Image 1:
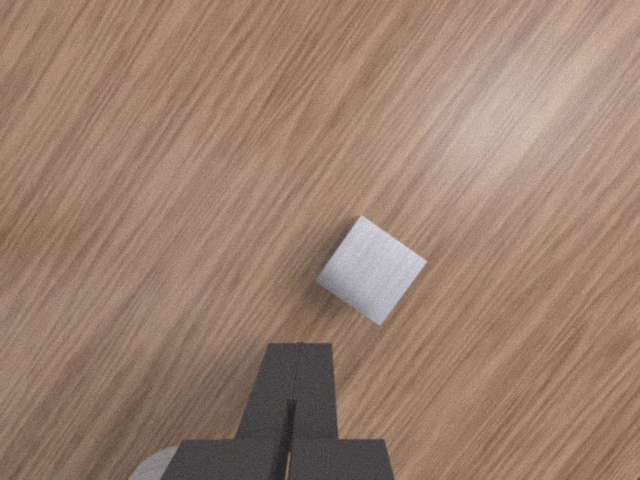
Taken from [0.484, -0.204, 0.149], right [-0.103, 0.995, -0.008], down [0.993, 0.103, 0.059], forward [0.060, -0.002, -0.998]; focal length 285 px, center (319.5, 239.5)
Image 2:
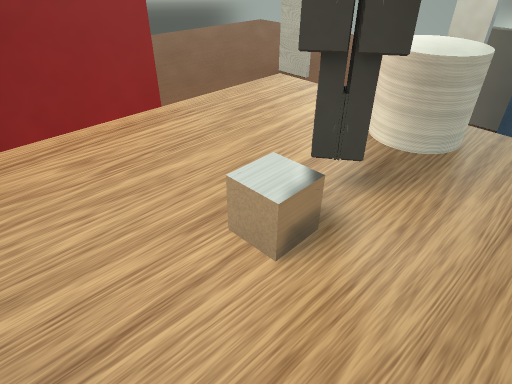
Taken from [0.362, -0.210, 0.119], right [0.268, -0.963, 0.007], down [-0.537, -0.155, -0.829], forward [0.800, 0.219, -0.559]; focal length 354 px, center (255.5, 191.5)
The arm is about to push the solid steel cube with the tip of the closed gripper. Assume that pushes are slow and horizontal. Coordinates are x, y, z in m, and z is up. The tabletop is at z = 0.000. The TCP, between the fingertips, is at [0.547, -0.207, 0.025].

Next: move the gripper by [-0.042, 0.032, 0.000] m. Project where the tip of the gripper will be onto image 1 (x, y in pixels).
[381, 276]

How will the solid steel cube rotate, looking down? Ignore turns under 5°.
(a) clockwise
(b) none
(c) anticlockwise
c

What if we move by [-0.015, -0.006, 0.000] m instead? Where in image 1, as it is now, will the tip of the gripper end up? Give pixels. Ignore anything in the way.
[290, 329]

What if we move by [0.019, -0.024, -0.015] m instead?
[252, 379]
